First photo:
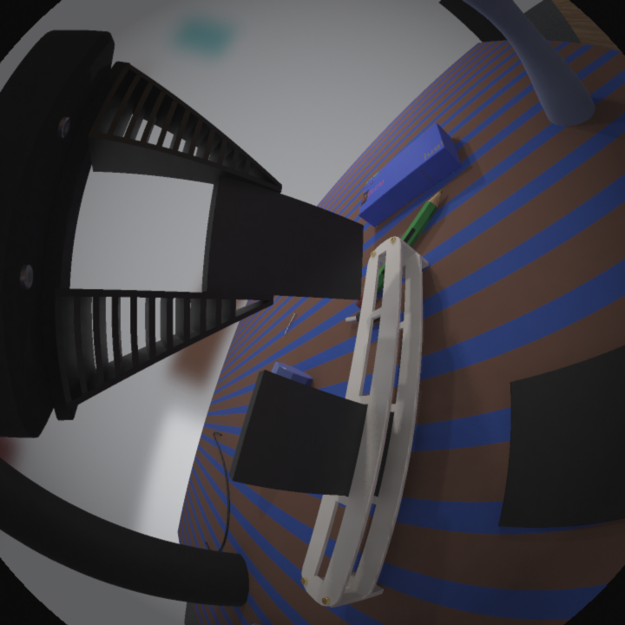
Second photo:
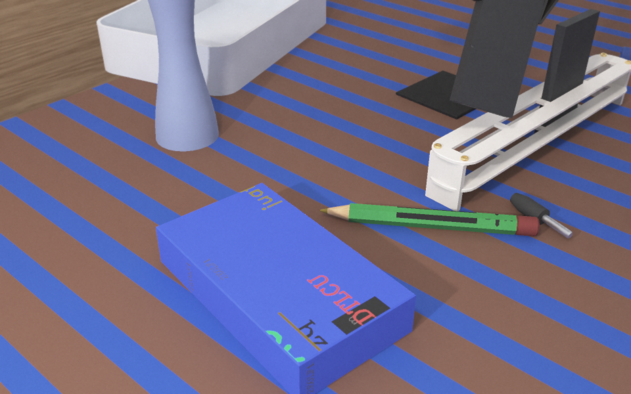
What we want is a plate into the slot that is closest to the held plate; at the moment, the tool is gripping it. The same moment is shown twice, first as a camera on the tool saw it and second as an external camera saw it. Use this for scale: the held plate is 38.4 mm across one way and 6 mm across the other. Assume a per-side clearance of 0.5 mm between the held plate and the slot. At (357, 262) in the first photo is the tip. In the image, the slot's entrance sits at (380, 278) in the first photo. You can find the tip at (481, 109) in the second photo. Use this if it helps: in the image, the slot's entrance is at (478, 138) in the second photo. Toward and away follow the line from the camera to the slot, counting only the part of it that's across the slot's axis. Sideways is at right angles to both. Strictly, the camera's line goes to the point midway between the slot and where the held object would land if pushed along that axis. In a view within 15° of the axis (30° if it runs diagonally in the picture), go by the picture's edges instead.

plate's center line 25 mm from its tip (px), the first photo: (322, 253)
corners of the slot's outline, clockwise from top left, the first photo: (378, 255), (386, 249), (381, 307), (371, 311)
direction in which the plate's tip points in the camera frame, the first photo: [0.73, 0.01, 0.68]
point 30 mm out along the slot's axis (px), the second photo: (486, 86)
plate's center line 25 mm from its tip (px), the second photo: (494, 62)
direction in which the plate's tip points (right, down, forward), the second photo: [-0.24, 0.97, 0.10]
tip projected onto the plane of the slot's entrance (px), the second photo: (477, 137)
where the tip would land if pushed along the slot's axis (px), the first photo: (381, 277)
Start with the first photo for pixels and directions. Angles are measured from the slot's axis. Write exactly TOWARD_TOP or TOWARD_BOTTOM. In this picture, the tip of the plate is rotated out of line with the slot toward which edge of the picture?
TOWARD_TOP
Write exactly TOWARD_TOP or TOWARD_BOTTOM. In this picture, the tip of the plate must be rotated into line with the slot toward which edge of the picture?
TOWARD_BOTTOM
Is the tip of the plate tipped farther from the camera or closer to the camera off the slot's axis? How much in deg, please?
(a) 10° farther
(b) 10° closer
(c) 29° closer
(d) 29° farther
d
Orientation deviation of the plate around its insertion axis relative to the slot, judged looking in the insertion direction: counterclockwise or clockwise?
clockwise
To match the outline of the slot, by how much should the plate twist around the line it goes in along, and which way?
Anticlockwise, 21°.
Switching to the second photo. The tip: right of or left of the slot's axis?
left
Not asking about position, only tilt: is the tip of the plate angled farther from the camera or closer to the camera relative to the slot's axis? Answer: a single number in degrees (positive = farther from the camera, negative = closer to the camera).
-31
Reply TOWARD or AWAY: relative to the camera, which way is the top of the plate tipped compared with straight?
AWAY
